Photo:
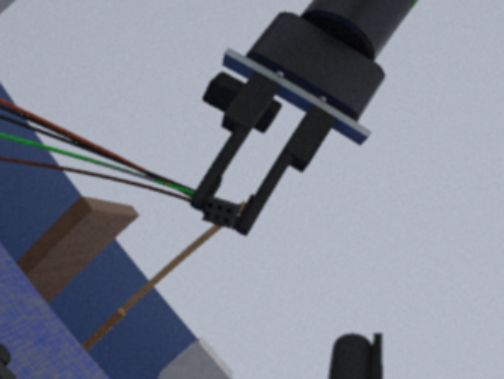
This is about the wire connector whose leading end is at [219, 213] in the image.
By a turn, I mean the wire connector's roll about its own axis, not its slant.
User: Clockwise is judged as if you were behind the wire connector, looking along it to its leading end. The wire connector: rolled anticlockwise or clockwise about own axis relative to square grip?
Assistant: clockwise
